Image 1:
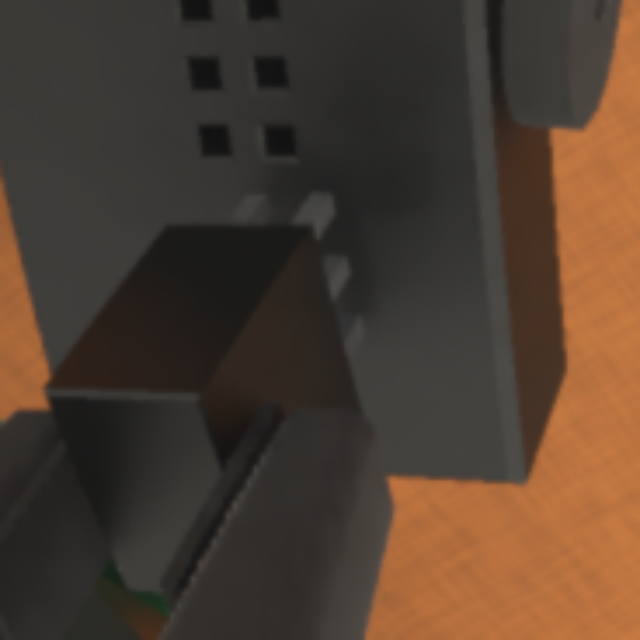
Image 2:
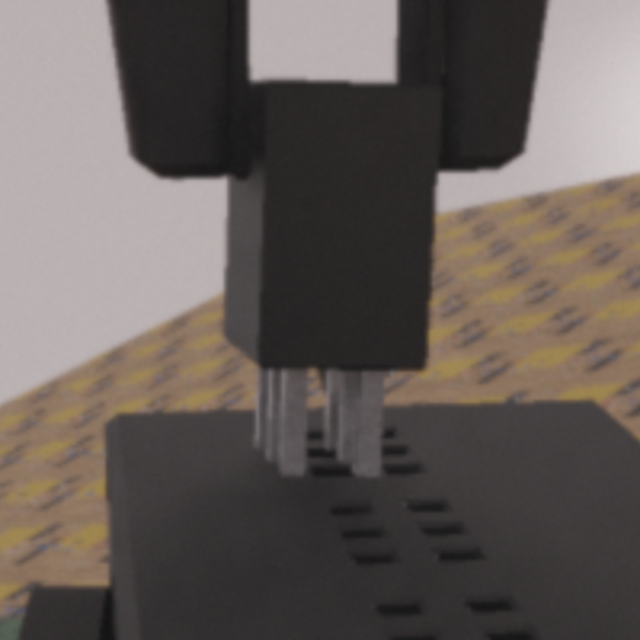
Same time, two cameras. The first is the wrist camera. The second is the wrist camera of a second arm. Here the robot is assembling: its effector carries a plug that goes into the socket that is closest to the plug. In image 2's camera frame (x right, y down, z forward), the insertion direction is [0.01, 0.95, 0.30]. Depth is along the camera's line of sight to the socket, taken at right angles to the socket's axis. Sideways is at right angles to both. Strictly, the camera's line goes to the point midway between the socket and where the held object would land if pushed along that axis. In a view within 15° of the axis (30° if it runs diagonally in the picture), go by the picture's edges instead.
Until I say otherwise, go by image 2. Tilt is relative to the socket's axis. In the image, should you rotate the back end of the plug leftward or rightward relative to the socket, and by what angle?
Leftward, 2°

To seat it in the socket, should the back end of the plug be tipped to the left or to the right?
left

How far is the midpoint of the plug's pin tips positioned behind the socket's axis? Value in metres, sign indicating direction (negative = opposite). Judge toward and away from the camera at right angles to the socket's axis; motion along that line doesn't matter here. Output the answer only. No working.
-0.0054

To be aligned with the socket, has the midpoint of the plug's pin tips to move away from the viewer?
yes

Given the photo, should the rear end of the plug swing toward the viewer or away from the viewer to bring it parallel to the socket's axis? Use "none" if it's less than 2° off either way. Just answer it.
toward

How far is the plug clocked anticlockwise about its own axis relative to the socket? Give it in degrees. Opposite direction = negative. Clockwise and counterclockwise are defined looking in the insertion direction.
3

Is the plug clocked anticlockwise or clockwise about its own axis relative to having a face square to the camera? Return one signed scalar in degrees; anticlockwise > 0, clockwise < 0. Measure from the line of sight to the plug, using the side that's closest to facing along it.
11
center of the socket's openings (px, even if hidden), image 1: (273, 316)
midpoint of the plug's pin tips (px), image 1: (306, 264)
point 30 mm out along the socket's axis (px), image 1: (110, 576)
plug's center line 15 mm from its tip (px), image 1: (224, 393)
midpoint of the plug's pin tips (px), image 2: (314, 460)
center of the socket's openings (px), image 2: (357, 451)
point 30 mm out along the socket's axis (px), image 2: (362, 21)
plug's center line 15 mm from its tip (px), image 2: (324, 241)
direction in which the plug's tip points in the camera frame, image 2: [-0.03, 0.98, 0.21]
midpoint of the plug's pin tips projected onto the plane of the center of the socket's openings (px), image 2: (314, 471)
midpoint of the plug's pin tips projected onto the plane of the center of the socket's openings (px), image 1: (310, 258)
